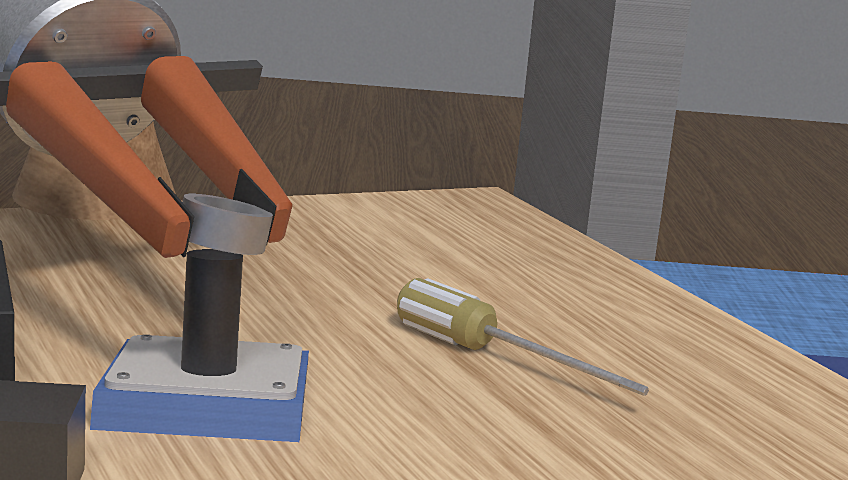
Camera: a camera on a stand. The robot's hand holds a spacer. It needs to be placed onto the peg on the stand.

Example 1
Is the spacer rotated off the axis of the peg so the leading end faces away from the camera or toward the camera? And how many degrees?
0°

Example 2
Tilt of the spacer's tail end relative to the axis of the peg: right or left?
Right

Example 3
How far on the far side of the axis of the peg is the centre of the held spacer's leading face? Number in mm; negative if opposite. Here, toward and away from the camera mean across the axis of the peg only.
-2

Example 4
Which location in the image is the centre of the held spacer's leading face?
(220, 242)

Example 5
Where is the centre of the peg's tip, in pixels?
(214, 254)

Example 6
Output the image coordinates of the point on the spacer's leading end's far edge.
(220, 235)

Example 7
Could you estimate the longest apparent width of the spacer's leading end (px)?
90

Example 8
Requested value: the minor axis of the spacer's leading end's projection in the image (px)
16

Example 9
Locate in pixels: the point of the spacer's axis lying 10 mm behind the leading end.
(227, 212)

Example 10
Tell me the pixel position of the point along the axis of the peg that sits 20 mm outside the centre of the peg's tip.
(218, 192)

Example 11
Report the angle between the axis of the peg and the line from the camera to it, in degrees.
79

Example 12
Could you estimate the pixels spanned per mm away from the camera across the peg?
0.6

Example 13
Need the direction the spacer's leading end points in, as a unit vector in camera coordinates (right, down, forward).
[-0.24, 0.96, 0.14]

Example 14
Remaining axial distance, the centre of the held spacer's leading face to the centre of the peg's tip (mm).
4 mm

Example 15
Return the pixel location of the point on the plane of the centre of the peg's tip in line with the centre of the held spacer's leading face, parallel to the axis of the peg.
(219, 256)
